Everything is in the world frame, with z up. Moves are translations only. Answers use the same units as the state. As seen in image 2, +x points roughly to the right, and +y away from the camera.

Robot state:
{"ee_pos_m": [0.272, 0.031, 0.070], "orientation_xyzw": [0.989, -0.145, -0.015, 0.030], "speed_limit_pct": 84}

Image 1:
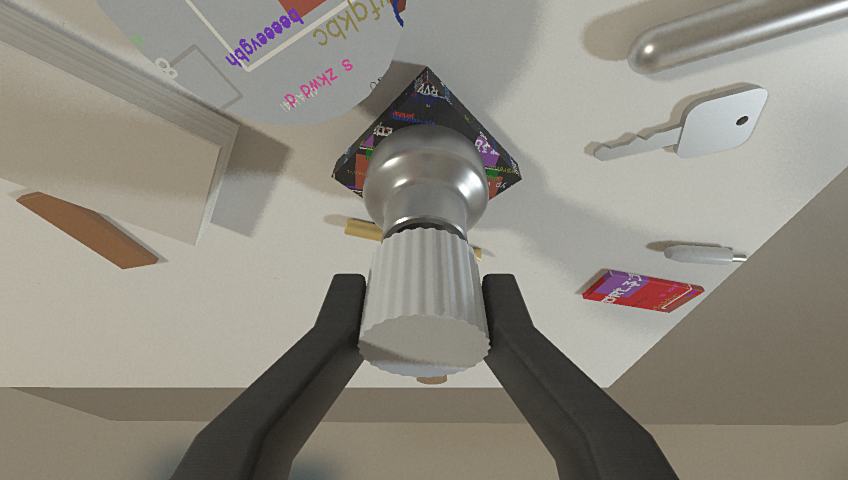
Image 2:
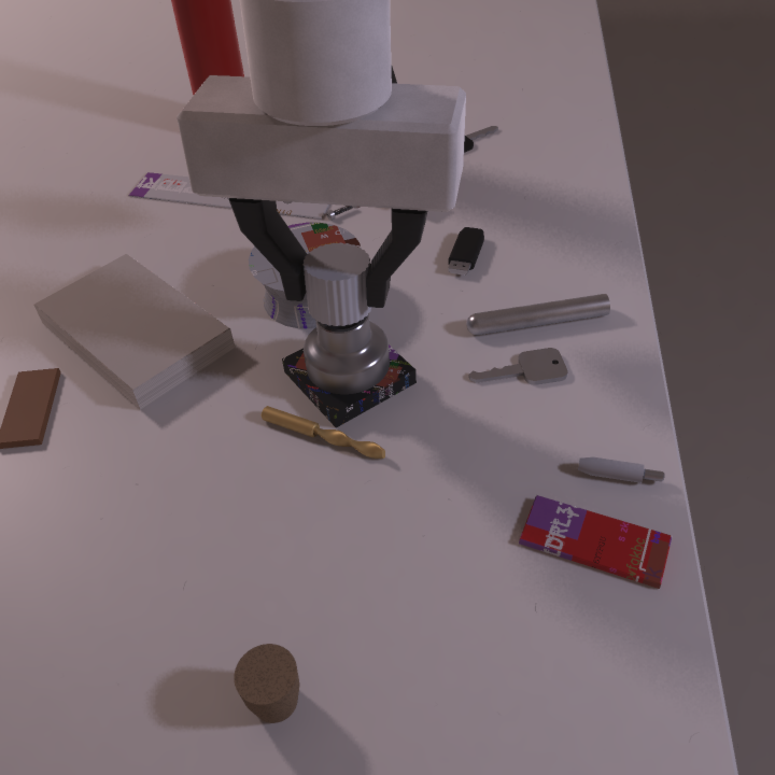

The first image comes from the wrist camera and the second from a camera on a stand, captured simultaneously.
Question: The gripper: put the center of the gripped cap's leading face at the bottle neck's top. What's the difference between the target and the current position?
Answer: [0.000, 0.001, -0.008]
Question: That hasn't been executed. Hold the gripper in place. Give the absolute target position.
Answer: [0.272, 0.031, 0.070]
